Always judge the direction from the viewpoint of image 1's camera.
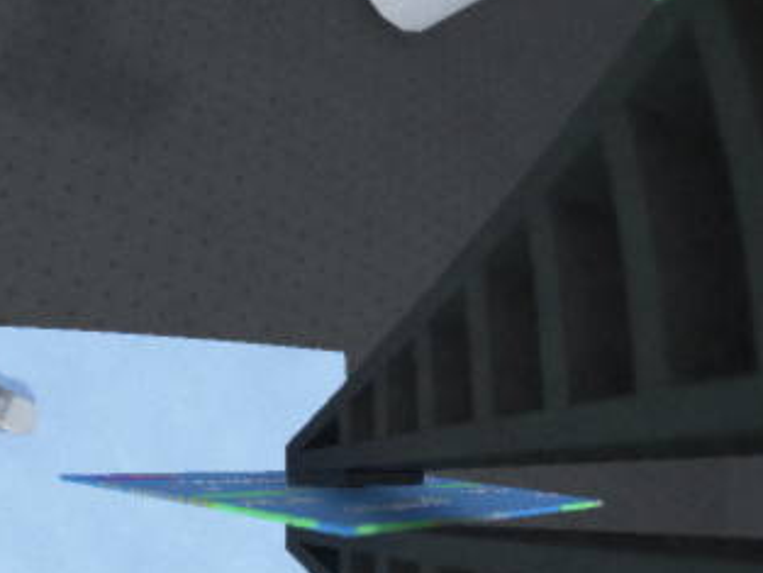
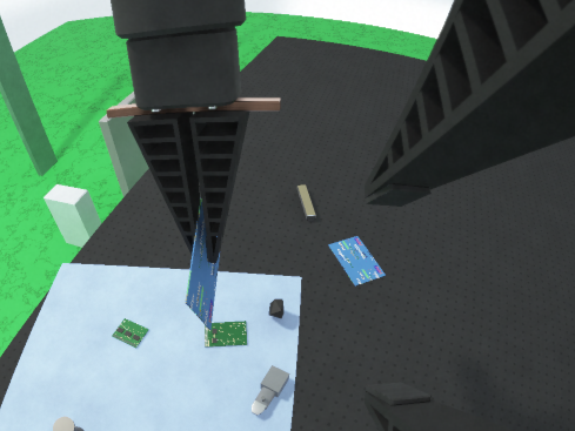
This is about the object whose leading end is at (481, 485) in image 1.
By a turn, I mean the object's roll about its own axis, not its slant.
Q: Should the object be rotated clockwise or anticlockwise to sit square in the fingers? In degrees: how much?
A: Anticlockwise, 7 degrees

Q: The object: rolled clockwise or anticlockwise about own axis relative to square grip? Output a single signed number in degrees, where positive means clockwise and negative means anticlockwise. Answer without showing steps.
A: 7
